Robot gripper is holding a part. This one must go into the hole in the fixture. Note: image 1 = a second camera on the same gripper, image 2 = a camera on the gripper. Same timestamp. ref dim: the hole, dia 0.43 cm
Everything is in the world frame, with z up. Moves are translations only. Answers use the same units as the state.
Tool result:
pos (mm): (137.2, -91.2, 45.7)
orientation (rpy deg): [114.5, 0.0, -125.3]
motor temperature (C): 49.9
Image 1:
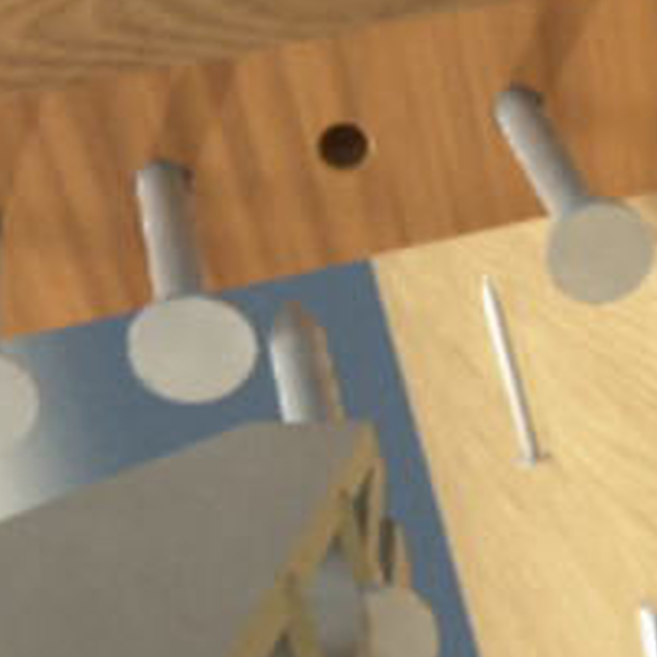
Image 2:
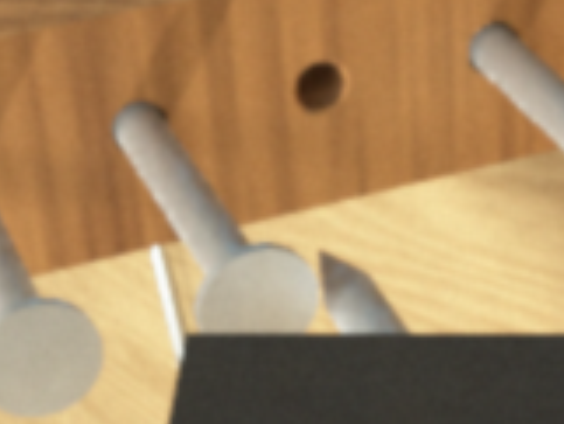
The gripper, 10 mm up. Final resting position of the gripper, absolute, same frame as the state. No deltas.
(137.2, -91.2, 55.7)
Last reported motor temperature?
49.9 C
